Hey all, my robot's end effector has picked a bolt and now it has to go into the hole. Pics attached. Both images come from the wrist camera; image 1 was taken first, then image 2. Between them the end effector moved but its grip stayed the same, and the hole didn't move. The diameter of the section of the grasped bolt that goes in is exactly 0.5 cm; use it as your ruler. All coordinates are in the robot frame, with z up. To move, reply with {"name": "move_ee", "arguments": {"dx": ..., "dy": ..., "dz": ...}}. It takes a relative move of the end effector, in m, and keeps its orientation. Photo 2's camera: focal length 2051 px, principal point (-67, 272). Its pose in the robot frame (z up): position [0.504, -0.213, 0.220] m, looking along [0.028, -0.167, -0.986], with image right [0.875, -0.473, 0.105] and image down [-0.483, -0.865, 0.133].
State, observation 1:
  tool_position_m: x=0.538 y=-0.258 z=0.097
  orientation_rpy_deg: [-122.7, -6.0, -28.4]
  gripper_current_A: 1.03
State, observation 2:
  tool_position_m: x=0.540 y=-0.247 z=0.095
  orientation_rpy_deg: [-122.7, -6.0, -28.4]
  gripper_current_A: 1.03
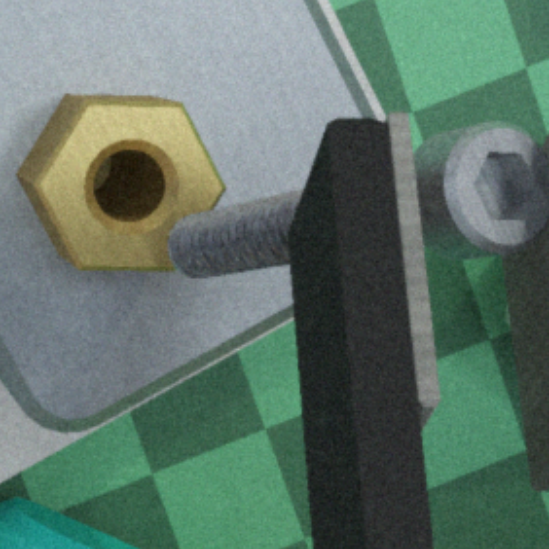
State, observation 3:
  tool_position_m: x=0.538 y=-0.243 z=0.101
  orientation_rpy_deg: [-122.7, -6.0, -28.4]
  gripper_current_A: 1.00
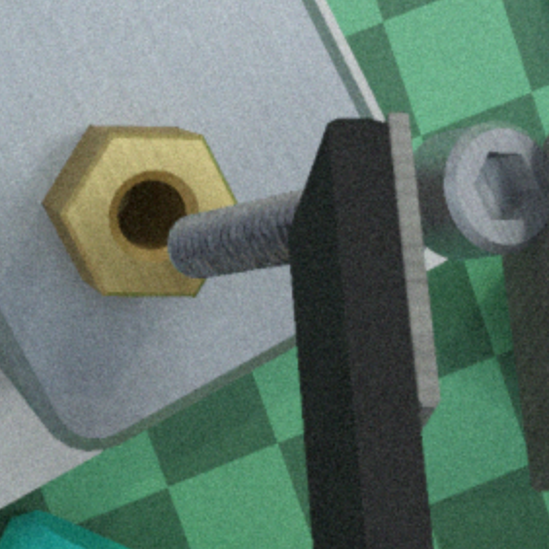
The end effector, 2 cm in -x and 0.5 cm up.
{"name": "move_ee", "arguments": {"dx": -0.020, "dy": 0.000, "dz": 0.005}}

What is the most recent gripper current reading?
1.00 A

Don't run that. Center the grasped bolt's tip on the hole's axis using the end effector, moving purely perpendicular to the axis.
{"name": "move_ee", "arguments": {"dx": 0.000, "dy": 0.001, "dz": 0.000}}

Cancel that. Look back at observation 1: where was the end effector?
x=0.538 y=-0.258 z=0.097
